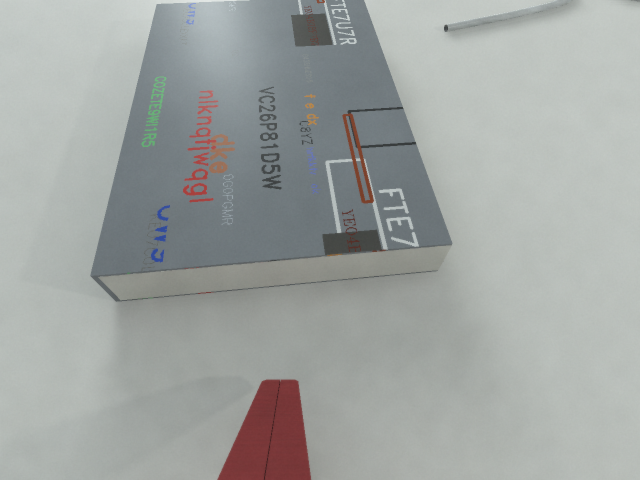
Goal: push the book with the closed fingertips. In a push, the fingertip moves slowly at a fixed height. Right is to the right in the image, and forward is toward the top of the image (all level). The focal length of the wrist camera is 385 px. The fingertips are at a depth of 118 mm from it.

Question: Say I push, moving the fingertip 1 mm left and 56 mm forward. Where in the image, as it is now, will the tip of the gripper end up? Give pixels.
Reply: (286, 232)

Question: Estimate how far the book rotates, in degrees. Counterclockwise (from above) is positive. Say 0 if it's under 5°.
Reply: 0
